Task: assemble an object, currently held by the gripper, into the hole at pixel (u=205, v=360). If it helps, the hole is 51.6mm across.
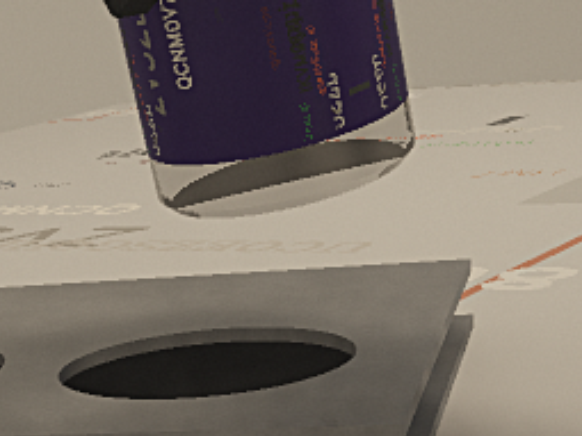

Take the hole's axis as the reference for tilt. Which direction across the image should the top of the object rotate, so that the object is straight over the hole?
Right

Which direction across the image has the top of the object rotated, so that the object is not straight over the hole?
Left

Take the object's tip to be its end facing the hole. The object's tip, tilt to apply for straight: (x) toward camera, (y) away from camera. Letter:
x

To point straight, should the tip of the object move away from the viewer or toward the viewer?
toward

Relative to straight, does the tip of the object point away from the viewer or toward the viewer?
away

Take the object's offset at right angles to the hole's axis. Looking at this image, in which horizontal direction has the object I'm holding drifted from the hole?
To the right.

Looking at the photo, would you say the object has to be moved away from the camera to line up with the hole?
No

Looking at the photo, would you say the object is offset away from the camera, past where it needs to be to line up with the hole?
Yes

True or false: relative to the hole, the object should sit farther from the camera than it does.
False
